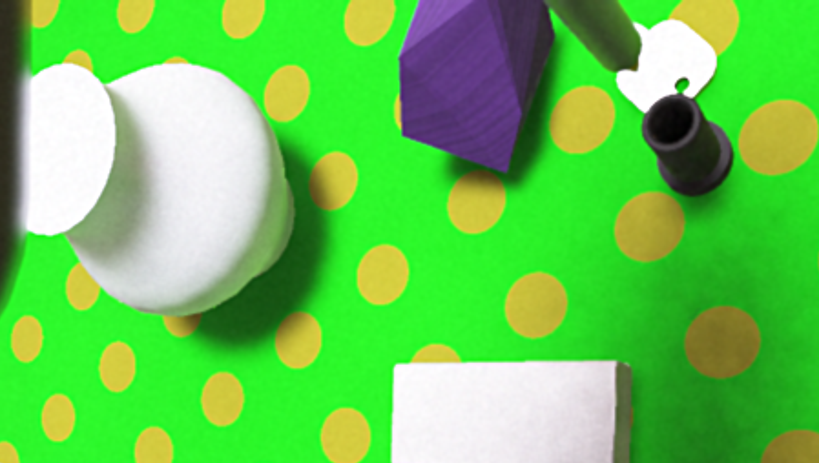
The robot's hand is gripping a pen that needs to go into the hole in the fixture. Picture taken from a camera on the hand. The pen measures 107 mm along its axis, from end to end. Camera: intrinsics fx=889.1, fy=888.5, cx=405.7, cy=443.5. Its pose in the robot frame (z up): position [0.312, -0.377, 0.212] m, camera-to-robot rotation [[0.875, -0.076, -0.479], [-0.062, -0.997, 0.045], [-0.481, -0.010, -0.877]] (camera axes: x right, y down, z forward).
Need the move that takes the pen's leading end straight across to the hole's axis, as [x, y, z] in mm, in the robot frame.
[-0.7, 1.1, 0.0]

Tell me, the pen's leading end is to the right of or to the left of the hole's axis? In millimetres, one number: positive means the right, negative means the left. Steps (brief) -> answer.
Leading end at x=637, y=70, hole at x=670, y=122
Gap along the axis ≈ 29.9 mm
Pushed straight in, it lands at x=674, y=126
Its miss has a component of 4.0 px to the right
Scale that way ≈ 5.08 px/mm
Offset = 4.0 / 5.08 = 0.8 mm
Answer: 0.8

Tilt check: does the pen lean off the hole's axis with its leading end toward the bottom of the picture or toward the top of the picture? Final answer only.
Up

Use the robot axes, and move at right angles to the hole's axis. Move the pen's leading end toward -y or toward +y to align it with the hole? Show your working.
Move to the right ≈ -0.8 mm, along [1.00, -0.07, 0.00]
Move toward the bottom of the picture ≈ -1.1 mm, along [-0.07, -1.00, 0.00]
y: -0.8 × -0.07 + -1.1 × -1.0 = 1.2 mm
Answer: +y

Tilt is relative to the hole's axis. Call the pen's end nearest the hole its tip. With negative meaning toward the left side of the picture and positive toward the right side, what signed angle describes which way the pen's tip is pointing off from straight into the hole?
-2°

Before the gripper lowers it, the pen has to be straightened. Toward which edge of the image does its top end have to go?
Left

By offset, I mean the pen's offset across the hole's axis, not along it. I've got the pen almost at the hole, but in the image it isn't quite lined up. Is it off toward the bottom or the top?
bottom

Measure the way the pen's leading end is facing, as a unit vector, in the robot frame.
[-0.03, 0.12, -0.99]

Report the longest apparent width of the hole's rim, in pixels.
46

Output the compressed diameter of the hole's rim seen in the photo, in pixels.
39

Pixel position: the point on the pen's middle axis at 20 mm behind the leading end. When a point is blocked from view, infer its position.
x=610, y=36

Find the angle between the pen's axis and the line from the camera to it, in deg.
20

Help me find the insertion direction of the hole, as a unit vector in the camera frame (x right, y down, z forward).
[0.48, 0.01, 0.88]

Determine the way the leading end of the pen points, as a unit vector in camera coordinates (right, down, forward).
[0.44, -0.11, 0.89]

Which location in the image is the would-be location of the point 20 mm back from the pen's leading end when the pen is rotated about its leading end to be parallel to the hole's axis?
x=604, y=21

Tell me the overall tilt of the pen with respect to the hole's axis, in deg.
7
